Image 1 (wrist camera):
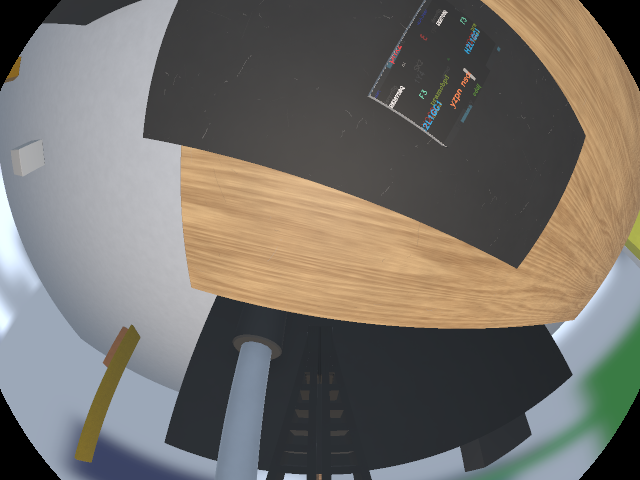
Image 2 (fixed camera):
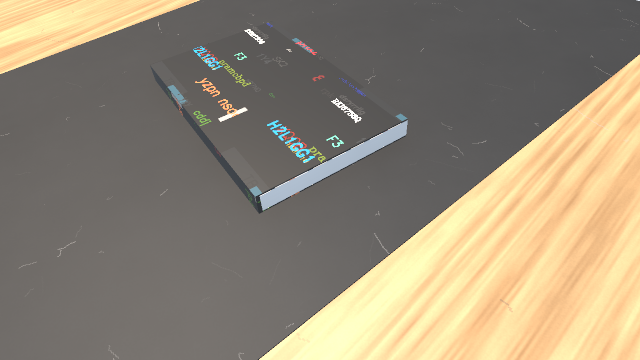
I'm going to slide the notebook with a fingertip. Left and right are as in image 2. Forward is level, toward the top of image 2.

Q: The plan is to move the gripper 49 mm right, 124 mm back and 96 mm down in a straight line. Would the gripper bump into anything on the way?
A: No
